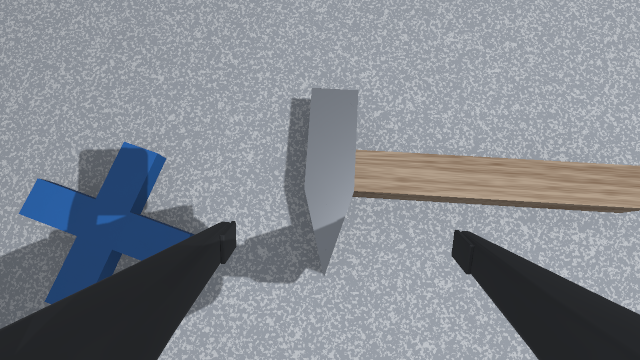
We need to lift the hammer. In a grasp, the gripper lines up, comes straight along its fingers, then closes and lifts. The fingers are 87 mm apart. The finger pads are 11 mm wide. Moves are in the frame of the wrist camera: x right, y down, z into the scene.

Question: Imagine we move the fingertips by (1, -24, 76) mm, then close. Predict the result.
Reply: It's held firmly, and lifts cleanly.

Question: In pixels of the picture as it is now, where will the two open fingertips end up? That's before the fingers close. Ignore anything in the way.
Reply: (268, 176) and (406, 180)
